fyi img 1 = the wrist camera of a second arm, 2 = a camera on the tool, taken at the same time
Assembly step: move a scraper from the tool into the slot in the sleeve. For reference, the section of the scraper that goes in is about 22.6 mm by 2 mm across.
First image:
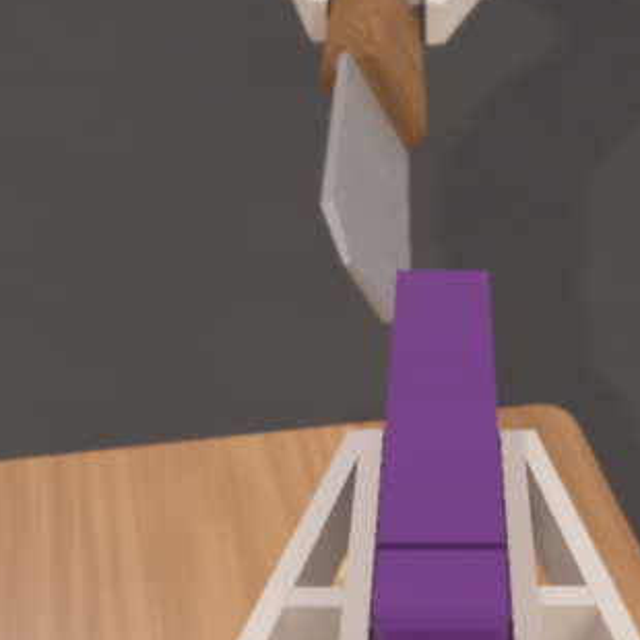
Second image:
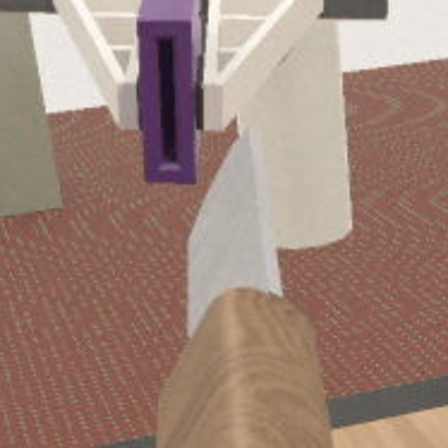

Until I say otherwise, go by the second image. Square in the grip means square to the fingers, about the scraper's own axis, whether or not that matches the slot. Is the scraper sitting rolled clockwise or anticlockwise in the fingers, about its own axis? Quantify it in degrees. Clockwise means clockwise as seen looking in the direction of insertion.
Clockwise, 28°
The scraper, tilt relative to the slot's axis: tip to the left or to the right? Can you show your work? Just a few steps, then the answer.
Tip at (221, 171)
50 mm back along its center line: (229, 294)
If it were straight, that would be at (217, 292)
The difference has a component of 12.9 px to the right
At about 6.97 px/mm, that's 12.9 / 6.97 = 1.9 mm
Its tail end leans asin(1.9 / 50) = 2° that way, so its tip points to the left
Answer: Left
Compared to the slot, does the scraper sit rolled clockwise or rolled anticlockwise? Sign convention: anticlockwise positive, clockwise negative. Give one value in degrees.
-28
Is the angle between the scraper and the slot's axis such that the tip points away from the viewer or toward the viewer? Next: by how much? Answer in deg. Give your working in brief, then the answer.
Tip at (221, 171)
50 mm back along its center line: (229, 294)
If it were straight, that would be at (217, 292)
The difference has a component of 0.5 px away from the viewer
At about 6.42 px/mm, that's 0.5 / 6.42 = 0.1 mm
Its tail end leans asin(0.1 / 50) = 0° that way
Answer: 0°
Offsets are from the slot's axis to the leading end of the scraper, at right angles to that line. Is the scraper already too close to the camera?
No
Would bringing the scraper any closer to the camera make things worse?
No
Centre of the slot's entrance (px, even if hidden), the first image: (442, 383)
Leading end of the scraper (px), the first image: (366, 292)
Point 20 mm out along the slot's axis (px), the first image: (442, 297)
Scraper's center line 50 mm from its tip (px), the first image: (372, 150)
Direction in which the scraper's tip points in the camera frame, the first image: [0.07, 0.59, -0.80]
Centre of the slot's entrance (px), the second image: (167, 105)
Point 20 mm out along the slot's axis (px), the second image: (161, 139)
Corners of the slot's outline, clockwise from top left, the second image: (157, 40), (172, 41), (176, 165), (162, 165)
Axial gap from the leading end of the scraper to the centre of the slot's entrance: 26.9 mm
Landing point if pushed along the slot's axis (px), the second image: (223, 123)
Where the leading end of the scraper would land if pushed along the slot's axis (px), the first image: (353, 405)
